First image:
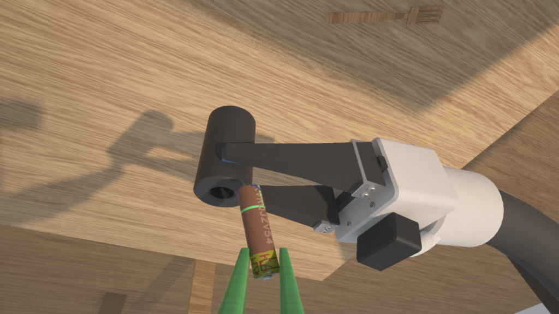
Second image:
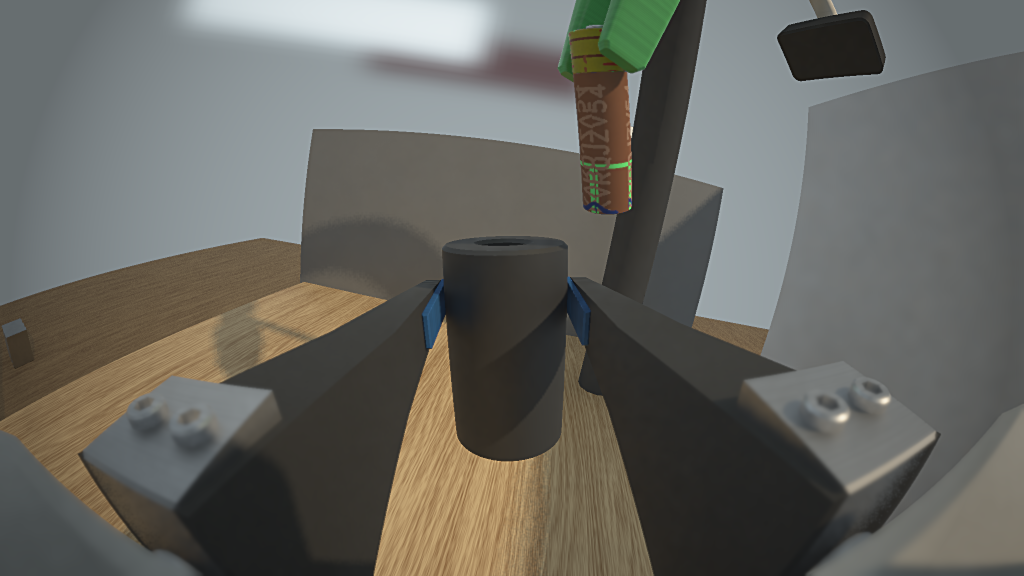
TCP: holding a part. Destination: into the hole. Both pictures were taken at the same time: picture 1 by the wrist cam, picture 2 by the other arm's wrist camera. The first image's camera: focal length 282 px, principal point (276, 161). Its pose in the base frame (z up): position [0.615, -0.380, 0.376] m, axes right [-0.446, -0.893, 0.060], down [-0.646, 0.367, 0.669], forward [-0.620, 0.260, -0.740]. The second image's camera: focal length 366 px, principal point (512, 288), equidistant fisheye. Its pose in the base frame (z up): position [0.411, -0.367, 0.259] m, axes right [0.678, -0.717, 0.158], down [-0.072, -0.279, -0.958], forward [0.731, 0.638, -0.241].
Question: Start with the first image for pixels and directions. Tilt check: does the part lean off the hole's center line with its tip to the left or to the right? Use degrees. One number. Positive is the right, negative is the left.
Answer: -16

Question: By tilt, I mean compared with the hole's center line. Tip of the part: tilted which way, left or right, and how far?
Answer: 16° to the left

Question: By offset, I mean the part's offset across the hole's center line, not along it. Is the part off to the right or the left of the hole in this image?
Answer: The right

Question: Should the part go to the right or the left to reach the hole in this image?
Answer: The left

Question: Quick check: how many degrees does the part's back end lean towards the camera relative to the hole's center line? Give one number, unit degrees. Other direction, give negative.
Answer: -10

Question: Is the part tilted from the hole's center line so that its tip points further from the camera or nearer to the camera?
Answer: Nearer

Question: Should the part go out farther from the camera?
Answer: Yes

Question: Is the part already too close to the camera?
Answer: Yes
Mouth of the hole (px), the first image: (221, 194)
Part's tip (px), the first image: (248, 189)
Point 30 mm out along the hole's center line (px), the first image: (216, 235)
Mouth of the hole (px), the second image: (503, 242)
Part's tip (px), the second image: (607, 206)
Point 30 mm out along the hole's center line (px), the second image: (501, 147)
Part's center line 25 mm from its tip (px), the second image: (603, 121)
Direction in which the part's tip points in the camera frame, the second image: [0.12, 0.84, 0.52]
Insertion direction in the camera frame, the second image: [0.02, 0.97, 0.24]
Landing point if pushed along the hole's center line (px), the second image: (606, 246)
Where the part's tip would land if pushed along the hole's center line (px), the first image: (249, 173)

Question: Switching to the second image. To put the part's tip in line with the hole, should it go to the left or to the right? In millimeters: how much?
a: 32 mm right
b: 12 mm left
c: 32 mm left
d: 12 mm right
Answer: c
